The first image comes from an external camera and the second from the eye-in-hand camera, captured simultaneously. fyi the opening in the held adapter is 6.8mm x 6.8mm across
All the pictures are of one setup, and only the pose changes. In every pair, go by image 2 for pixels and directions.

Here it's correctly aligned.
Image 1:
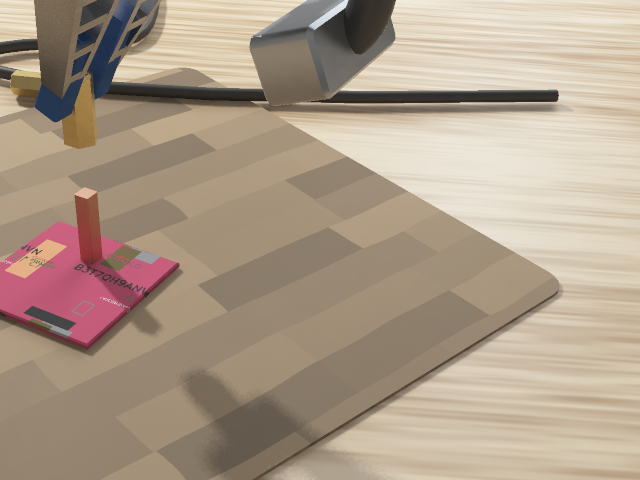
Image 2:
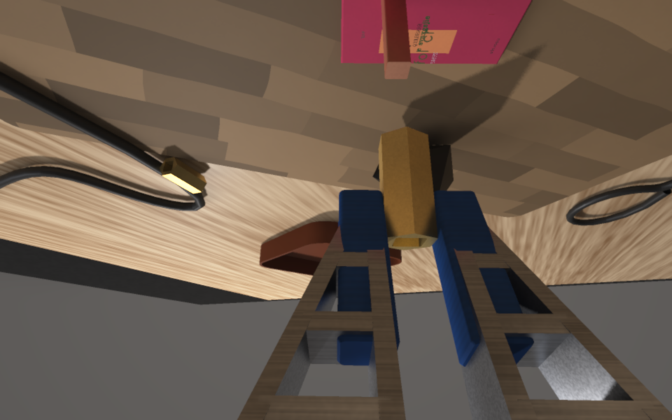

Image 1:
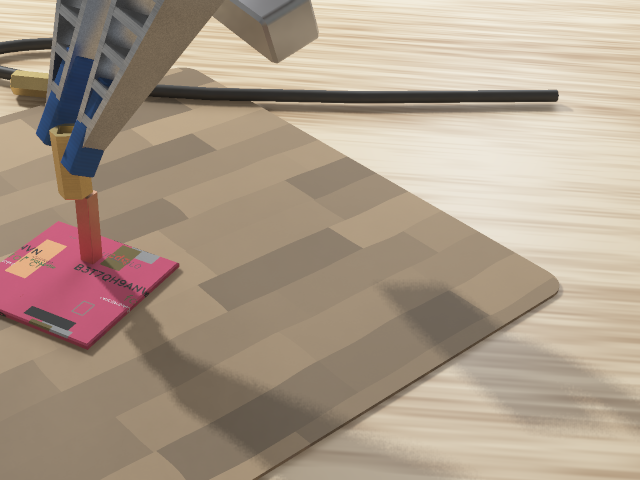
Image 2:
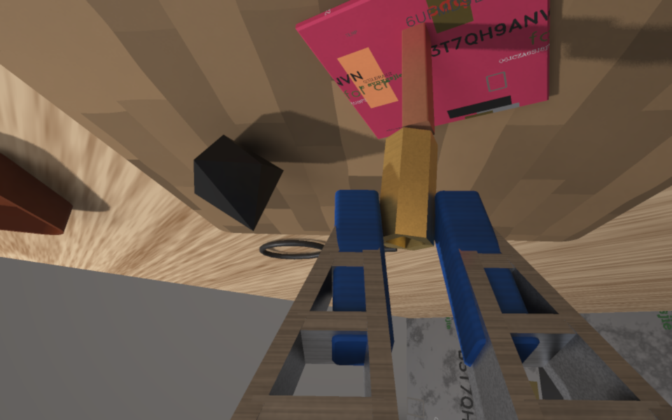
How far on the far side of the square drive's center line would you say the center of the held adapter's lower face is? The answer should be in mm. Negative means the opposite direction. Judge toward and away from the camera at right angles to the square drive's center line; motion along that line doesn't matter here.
3.3
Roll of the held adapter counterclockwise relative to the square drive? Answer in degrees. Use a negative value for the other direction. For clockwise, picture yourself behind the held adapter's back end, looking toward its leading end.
30
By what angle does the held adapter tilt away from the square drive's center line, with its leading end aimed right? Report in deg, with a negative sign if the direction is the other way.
4
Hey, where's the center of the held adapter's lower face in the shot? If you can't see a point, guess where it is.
[411, 140]
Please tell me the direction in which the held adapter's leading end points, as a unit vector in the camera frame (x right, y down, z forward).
[0.13, -0.93, 0.35]

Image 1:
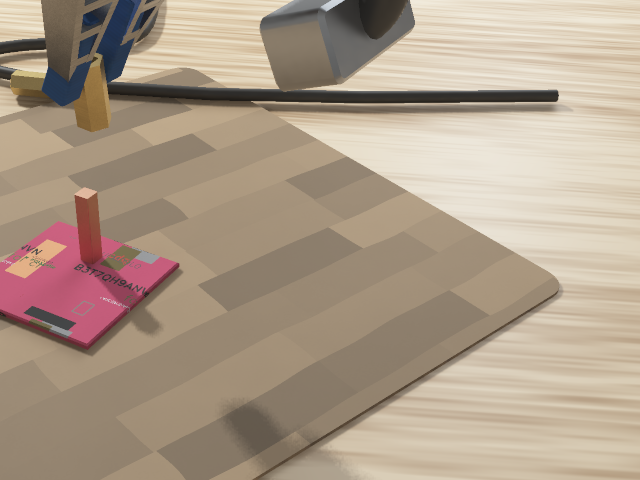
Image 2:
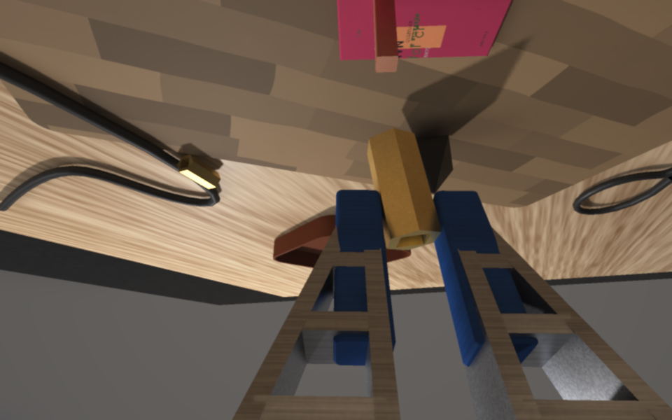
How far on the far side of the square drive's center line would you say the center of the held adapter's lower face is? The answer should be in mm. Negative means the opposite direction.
-6.2
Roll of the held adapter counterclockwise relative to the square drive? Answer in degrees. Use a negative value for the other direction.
-3
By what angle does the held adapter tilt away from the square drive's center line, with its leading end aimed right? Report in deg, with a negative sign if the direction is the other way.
-9
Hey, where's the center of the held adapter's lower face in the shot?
[389, 142]
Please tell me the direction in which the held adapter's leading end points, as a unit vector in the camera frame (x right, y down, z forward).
[-0.14, -0.90, 0.42]
